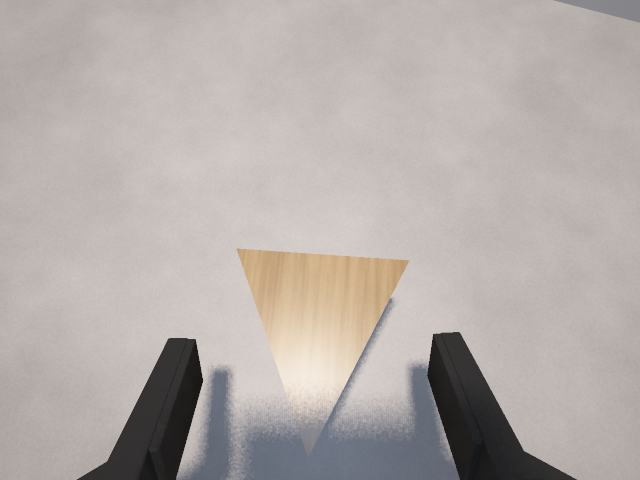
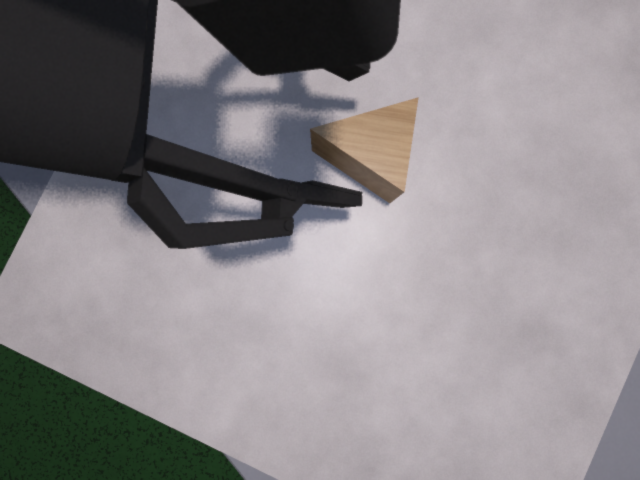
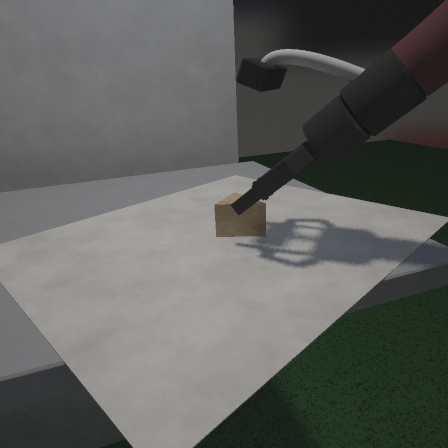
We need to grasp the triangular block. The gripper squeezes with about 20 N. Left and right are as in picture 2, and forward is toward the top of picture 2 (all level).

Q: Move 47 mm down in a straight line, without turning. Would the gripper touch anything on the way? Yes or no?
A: Yes
